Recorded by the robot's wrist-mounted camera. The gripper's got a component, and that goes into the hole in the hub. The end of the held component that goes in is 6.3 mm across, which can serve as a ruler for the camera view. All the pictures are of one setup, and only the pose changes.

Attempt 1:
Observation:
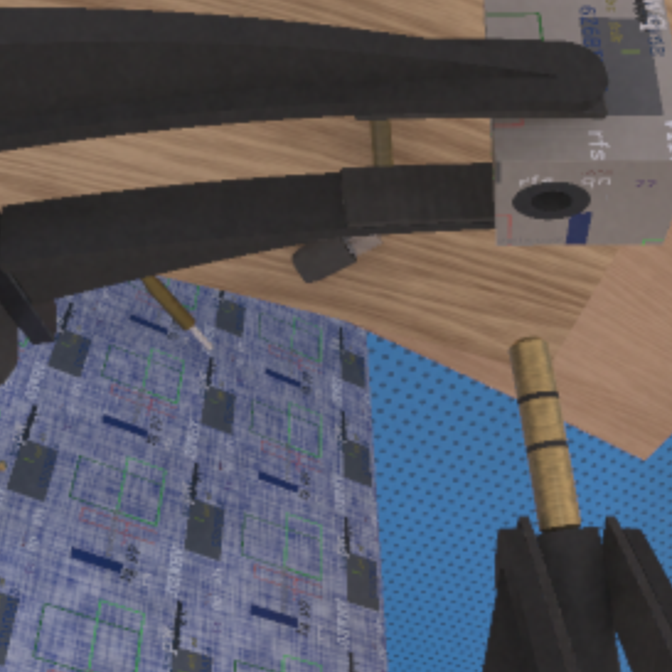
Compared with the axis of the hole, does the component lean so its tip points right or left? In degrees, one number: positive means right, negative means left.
-7.6
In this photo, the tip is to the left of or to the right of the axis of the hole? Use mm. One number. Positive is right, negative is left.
-5.2
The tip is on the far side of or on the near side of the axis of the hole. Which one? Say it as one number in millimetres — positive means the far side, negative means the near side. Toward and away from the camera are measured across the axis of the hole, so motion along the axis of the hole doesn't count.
2.8
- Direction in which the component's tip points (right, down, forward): [-0.13, -0.98, 0.17]

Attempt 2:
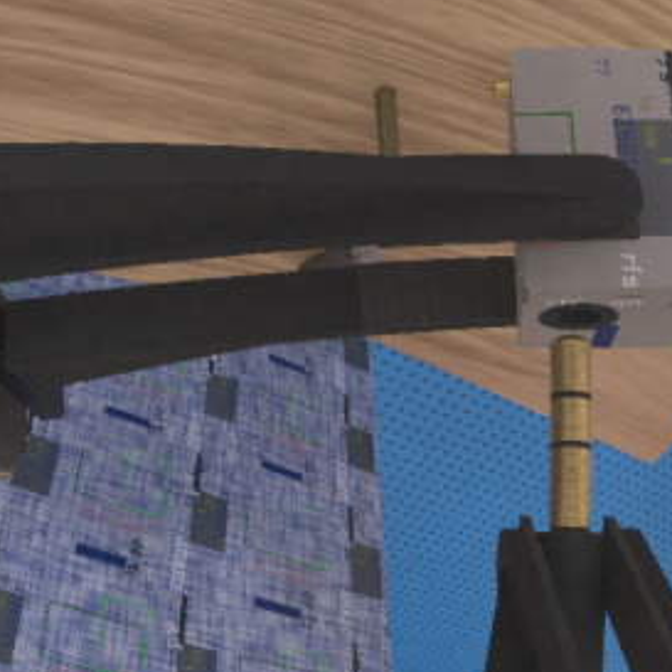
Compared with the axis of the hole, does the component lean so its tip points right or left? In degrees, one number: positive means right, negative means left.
2.4
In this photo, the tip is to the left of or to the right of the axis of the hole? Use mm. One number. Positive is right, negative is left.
-1.4
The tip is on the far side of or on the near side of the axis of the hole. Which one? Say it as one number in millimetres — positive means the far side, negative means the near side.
0.7
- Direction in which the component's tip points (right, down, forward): [0.04, -0.99, 0.14]

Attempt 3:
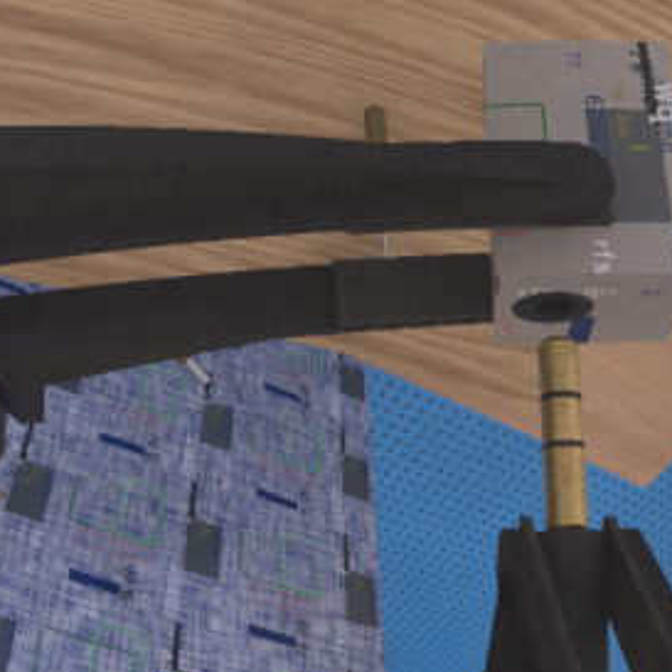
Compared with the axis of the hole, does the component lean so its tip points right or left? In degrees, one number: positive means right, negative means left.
-0.4
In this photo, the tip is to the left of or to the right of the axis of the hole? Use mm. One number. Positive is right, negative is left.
0.4
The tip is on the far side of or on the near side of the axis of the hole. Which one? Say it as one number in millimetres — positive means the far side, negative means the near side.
3.7
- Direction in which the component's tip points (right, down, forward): [-0.01, -0.98, 0.17]

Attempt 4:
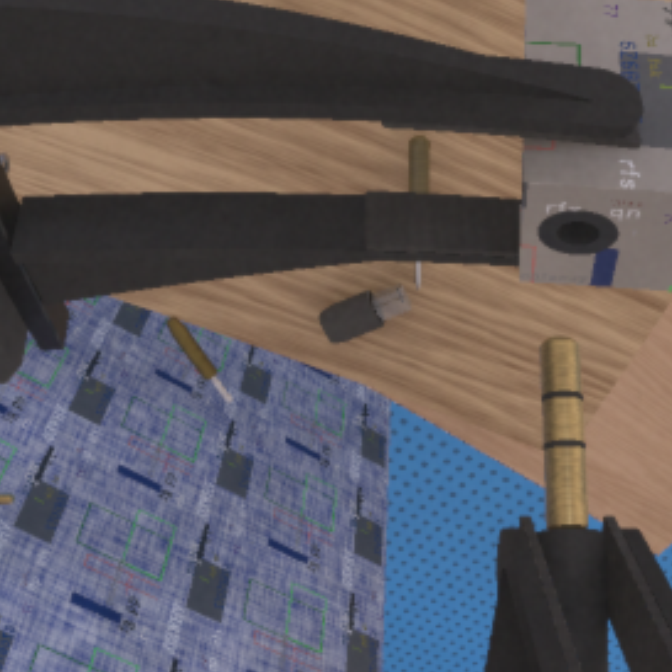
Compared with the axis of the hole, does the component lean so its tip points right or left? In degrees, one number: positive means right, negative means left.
-4.2
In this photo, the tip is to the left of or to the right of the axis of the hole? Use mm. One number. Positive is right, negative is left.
-2.8
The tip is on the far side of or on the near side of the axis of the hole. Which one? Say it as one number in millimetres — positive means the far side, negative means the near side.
7.3
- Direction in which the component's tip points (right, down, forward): [0.00, -0.98, 0.18]

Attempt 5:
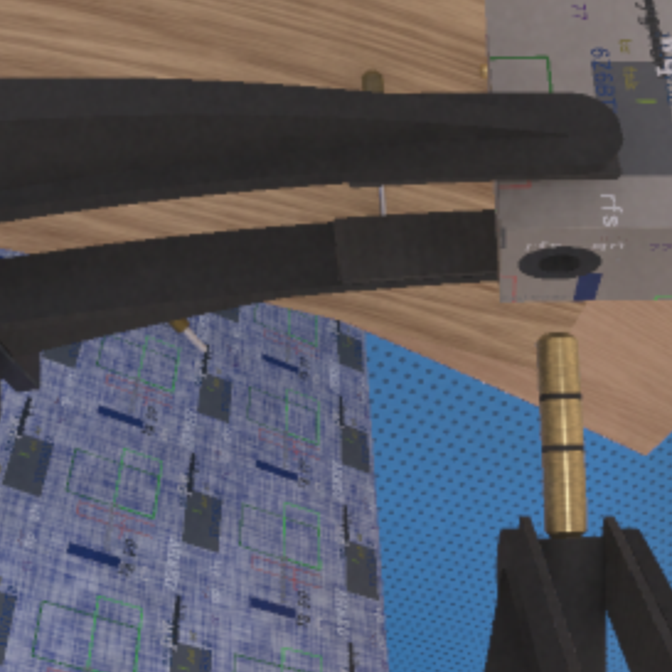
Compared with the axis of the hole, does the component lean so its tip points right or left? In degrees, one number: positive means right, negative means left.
-0.1
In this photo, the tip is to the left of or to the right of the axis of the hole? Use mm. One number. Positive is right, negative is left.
-1.2
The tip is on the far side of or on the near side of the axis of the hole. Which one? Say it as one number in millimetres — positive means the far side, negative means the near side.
3.1
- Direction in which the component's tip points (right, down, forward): [-0.04, -1.00, 0.01]

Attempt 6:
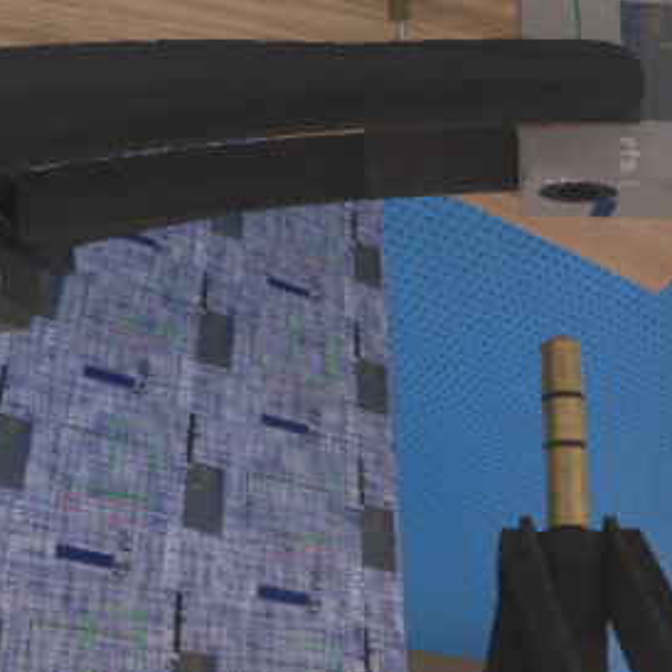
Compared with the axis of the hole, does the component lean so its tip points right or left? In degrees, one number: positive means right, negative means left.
-3.5
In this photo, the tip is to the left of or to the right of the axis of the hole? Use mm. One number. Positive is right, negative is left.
-3.2
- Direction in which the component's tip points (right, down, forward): [0.00, -0.98, 0.18]

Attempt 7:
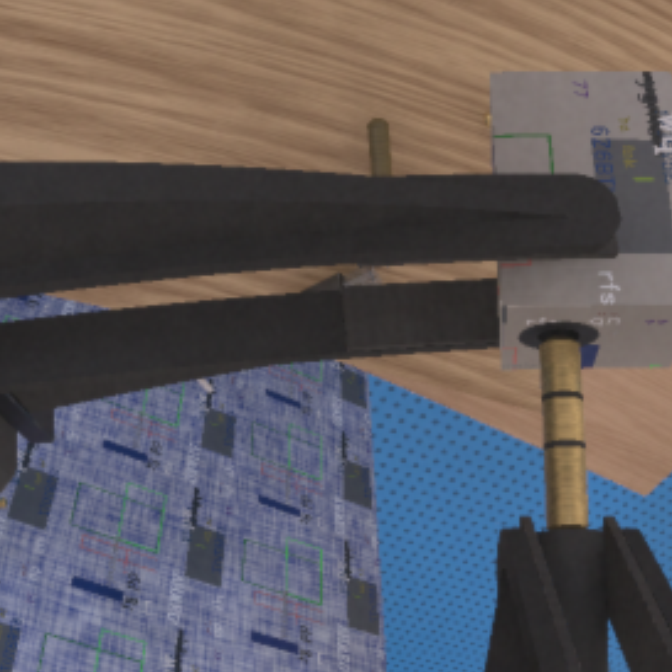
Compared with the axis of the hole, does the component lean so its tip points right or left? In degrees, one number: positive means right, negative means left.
0.0
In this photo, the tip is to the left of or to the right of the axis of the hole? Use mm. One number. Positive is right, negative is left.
0.0
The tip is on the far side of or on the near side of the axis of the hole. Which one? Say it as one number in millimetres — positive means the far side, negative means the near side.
0.0
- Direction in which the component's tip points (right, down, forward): [0.00, -0.98, 0.18]

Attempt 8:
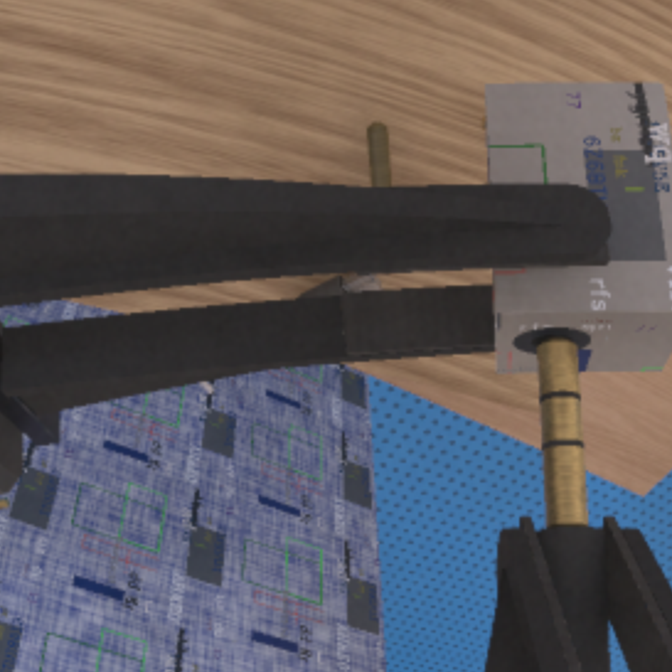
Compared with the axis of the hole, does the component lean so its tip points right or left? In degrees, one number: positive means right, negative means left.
-0.7
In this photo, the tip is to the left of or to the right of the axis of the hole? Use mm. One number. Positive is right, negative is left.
0.7
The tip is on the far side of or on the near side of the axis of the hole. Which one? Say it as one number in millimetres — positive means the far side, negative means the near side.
-2.9
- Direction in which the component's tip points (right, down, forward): [0.00, -0.98, 0.21]
